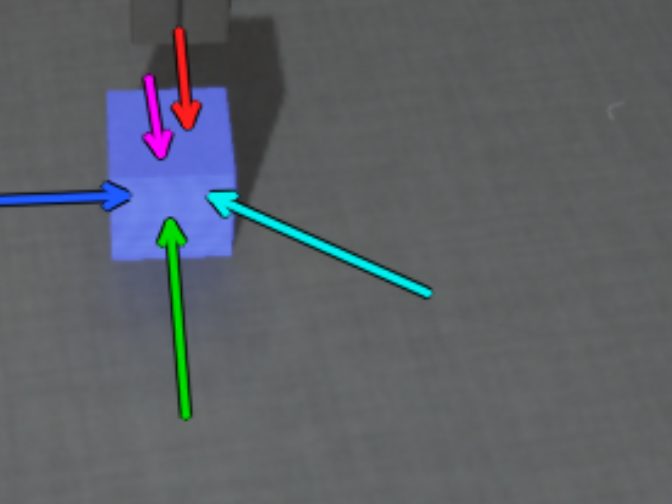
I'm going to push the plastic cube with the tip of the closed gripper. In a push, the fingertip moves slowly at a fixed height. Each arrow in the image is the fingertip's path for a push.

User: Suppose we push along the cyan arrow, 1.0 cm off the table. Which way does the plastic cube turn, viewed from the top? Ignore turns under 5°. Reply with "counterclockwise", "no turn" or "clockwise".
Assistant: clockwise
